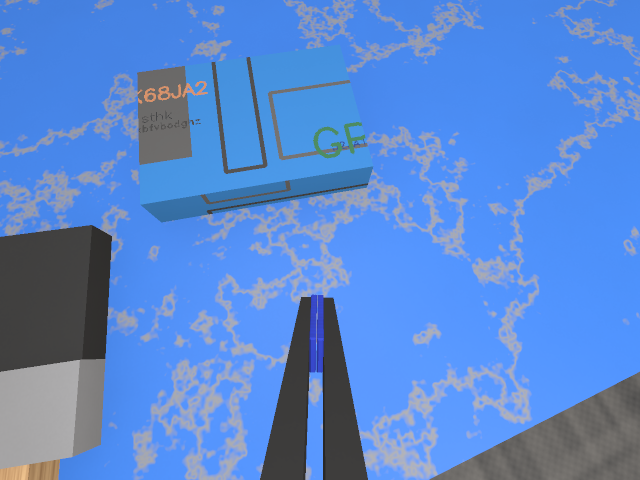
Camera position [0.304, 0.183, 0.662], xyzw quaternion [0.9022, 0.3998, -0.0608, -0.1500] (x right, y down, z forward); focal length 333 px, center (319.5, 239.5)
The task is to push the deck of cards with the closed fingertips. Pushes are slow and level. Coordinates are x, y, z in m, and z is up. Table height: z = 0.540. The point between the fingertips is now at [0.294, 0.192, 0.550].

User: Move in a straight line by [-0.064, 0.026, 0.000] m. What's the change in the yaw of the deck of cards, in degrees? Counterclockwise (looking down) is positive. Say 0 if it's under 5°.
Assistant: 0

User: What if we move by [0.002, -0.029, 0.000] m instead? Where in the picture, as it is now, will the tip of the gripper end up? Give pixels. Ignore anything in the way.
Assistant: [251, 379]

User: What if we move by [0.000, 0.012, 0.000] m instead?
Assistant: [342, 286]

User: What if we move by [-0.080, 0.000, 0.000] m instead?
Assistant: [177, 154]

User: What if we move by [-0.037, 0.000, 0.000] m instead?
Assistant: [247, 232]
